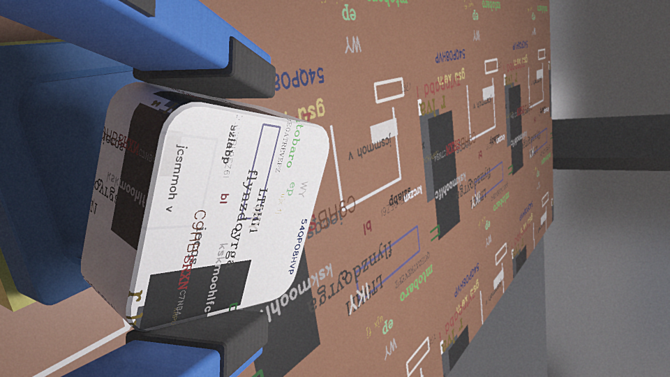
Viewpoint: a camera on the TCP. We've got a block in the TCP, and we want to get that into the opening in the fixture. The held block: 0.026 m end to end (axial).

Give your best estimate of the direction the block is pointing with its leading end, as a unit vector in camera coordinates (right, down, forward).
[-0.75, -0.32, 0.58]
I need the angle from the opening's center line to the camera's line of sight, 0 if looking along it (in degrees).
29°
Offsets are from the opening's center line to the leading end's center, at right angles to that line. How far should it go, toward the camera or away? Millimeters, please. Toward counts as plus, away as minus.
-2.8 mm
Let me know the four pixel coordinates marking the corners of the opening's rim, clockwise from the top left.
(10, 85), (182, 63), (217, 207), (75, 270)
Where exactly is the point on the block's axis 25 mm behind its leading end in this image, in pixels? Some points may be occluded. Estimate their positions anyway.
(243, 219)
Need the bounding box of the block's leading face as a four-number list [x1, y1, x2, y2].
[78, 78, 277, 287]
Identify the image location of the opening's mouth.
(133, 158)
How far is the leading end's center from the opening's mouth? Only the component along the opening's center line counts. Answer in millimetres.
37.6 mm
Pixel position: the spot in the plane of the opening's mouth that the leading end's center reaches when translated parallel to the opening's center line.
(125, 184)
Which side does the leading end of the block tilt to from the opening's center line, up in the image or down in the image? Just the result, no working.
up
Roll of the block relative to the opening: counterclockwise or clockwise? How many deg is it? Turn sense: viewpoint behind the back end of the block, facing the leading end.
clockwise, 19°
